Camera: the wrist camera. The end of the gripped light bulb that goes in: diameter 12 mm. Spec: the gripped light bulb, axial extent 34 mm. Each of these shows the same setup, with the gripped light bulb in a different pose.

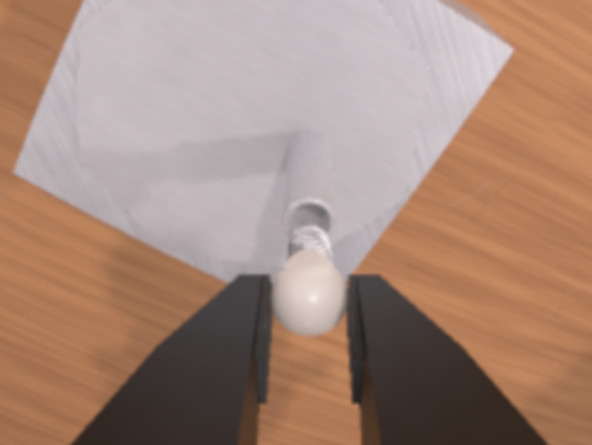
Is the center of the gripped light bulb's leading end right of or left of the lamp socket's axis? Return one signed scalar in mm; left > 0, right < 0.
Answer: 0.0

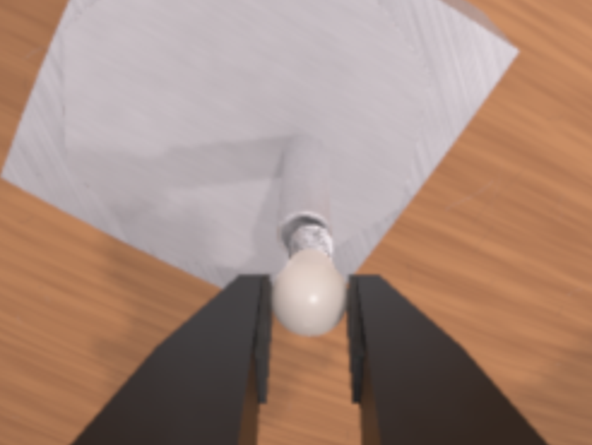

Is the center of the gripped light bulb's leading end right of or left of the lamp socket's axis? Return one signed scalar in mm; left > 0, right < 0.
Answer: -2.0
